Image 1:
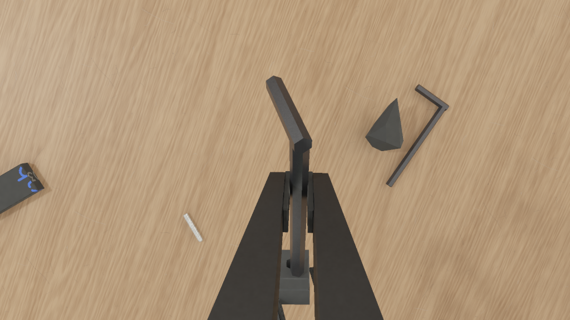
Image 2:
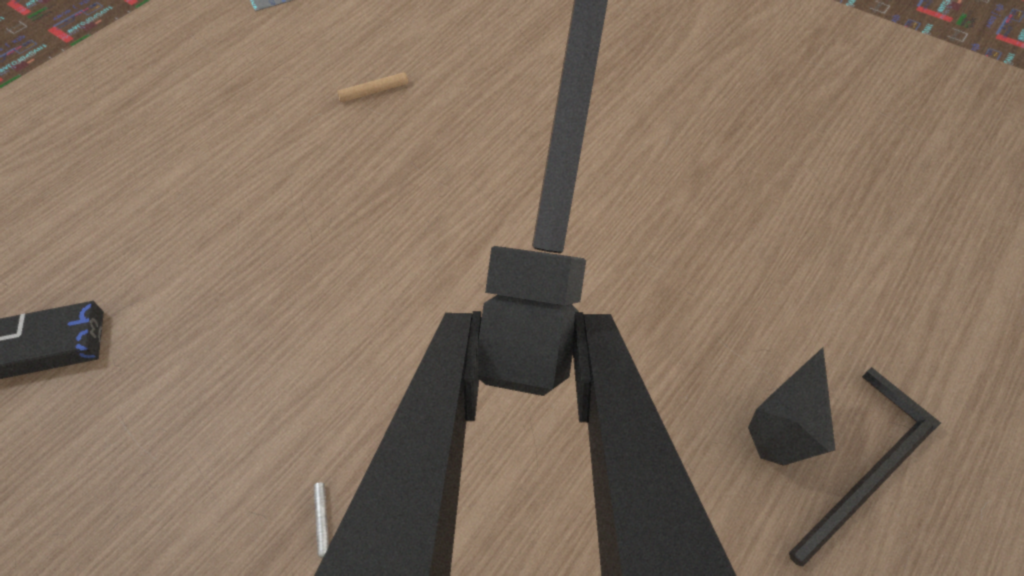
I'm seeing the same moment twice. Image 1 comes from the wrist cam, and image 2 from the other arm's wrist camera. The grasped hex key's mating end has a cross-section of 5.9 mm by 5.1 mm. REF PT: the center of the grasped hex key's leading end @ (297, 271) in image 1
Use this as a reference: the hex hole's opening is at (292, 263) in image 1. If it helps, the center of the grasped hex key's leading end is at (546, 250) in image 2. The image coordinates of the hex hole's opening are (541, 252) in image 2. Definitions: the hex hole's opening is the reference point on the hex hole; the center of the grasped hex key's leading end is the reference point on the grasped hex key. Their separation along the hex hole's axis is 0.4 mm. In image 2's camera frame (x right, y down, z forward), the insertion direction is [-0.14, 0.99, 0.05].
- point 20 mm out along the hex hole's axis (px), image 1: (290, 235)
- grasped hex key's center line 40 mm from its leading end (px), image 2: (589, 8)
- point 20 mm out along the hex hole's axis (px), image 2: (556, 138)
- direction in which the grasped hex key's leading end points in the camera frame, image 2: [-0.17, 0.98, 0.14]
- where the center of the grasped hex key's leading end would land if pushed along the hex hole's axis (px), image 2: (546, 252)
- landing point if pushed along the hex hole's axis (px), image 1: (297, 271)
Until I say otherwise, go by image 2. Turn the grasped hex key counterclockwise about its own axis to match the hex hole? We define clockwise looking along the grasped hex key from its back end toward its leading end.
no
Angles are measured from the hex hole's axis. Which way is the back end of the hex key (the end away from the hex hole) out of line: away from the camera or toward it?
Toward it
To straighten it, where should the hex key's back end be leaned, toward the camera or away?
It should be leaned away from the camera.
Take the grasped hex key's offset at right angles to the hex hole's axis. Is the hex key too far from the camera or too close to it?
Too close to the camera, by 4 mm.
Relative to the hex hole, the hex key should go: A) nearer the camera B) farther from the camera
B
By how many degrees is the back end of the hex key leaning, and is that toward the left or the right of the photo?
1.9°, toward the right.
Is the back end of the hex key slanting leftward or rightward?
It slants rightward.
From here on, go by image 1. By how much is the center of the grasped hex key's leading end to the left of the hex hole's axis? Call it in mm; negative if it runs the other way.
-2
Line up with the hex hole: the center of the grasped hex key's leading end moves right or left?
left
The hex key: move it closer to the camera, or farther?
Farther
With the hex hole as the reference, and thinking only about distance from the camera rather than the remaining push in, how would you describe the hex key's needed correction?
Further from the camera
